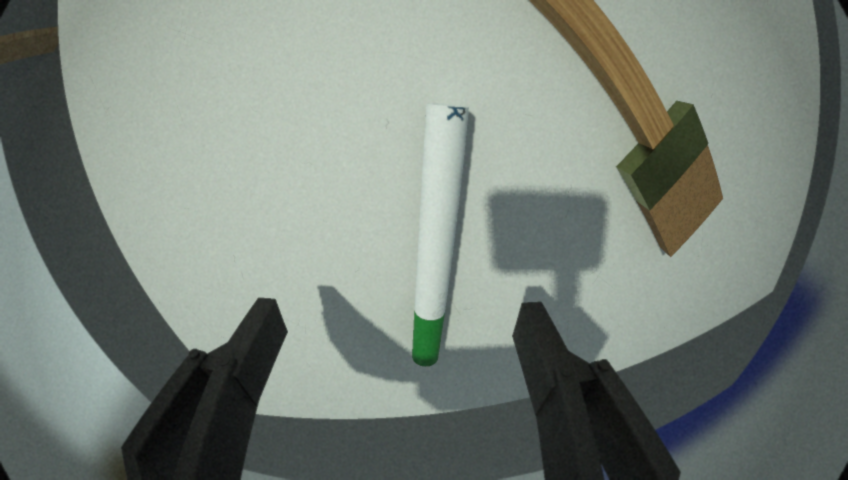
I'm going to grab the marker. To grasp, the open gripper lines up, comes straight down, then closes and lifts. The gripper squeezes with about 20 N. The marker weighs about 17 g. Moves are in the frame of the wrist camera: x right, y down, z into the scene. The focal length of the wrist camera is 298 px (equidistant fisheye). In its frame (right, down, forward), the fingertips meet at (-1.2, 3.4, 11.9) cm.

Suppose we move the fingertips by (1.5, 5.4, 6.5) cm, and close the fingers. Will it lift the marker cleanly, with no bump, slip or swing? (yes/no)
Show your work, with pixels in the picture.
Open fingertips: (352, 369) and (503, 369)
Their height above the table: 0.6 cm
Way in: clear.
Between the pads: nothing. They close 1.0 cm to the side of it.
Answer: no

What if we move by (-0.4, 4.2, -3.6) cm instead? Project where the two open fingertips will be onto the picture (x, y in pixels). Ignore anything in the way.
(249, 438) and (523, 453)

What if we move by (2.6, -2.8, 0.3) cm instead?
(336, 253) and (569, 253)

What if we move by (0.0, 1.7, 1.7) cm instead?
(300, 340) and (505, 343)

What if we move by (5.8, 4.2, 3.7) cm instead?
(414, 374) and (579, 362)

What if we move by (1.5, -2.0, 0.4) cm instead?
(314, 271) and (548, 272)

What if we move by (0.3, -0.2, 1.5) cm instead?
(301, 304) and (513, 307)
